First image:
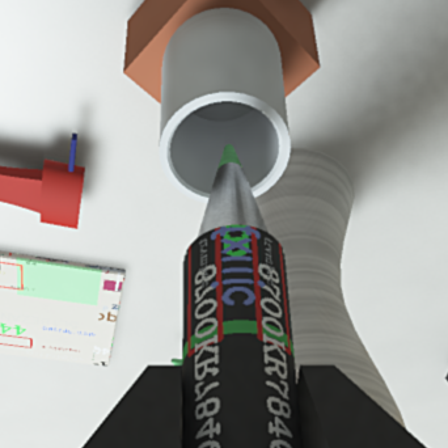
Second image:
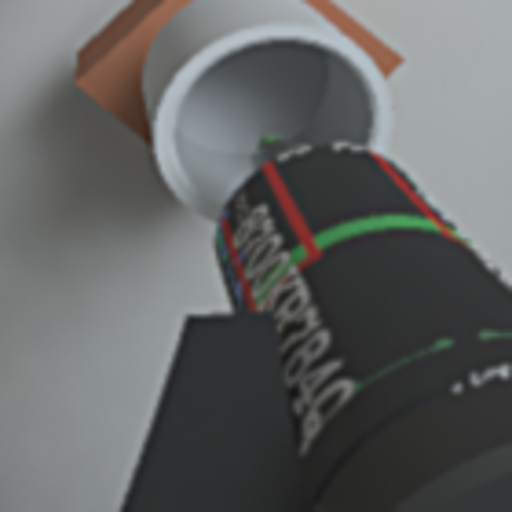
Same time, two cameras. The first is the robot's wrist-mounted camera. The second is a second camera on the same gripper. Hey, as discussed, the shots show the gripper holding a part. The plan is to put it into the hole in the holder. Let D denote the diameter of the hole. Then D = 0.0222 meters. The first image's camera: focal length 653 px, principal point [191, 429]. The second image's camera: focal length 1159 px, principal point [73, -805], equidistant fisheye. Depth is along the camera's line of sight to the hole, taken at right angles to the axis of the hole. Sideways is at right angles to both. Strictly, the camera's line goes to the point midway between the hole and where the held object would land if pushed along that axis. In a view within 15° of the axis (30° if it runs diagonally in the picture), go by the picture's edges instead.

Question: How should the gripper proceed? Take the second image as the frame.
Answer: It's lined up and straight, so slide it straight in.
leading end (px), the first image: [229, 148]
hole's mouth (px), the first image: [224, 153]
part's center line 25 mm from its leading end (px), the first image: [232, 239]
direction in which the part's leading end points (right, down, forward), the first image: [0.00, -0.87, 0.49]
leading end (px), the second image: [267, 142]
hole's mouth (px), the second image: [275, 130]
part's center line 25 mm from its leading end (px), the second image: [308, 212]
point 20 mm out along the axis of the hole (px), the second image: [307, 183]
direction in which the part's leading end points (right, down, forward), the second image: [0.01, 0.49, 0.87]
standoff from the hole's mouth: 0.1 mm
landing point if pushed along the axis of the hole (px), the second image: [267, 141]
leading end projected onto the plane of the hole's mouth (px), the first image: [228, 147]

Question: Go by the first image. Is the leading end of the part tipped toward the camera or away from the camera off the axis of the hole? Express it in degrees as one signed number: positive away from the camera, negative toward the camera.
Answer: 0.0
